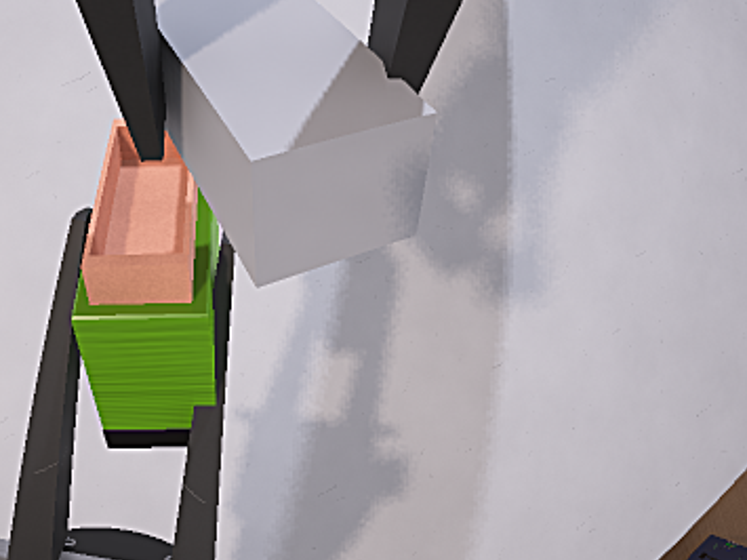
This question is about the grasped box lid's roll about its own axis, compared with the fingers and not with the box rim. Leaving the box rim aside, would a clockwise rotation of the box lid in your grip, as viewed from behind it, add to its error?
No

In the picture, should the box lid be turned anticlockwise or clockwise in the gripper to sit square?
clockwise

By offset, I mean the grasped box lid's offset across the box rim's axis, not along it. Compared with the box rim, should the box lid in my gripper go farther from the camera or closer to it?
It should go farther from the camera.

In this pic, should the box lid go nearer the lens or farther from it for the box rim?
Farther

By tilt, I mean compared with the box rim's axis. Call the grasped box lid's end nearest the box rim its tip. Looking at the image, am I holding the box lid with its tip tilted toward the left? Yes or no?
No

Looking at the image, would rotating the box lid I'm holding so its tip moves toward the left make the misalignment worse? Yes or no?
No

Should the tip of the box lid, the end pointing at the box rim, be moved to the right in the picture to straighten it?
No

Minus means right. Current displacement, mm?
-24 mm

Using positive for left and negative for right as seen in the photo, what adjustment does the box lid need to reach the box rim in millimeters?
+24 mm

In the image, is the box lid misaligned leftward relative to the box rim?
No

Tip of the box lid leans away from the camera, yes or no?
Yes

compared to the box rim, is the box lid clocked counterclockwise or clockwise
counterclockwise
